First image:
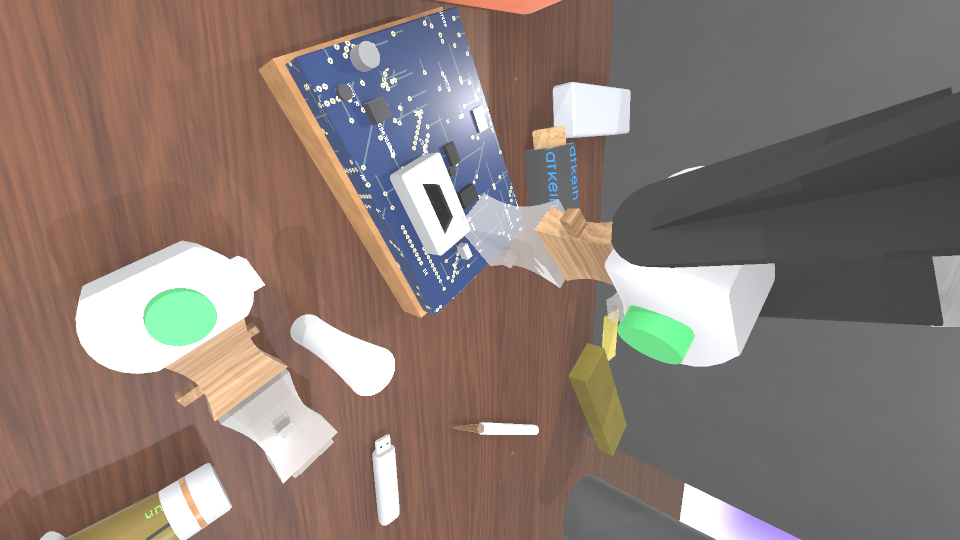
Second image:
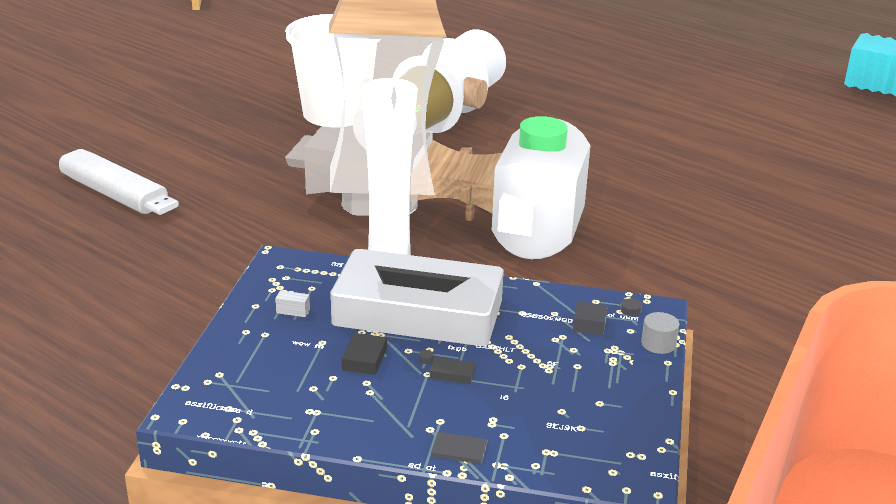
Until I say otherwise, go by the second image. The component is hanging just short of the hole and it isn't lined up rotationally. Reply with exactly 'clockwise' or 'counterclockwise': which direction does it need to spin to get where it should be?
clockwise
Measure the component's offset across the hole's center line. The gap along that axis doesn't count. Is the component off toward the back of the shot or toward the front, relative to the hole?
Toward the back
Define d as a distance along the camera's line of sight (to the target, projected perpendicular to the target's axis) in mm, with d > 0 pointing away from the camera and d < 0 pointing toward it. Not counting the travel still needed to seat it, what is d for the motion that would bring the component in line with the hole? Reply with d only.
-3.0
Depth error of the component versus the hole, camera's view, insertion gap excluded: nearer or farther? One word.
farther
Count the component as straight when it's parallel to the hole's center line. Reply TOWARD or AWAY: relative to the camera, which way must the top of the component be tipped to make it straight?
TOWARD
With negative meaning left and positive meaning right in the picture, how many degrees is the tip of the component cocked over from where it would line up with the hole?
-2°
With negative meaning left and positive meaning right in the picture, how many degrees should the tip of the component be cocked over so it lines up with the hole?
2°
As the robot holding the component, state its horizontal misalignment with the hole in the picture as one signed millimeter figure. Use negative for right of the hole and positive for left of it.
+9.0 mm
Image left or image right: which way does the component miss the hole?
Image left
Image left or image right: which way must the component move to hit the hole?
Image right
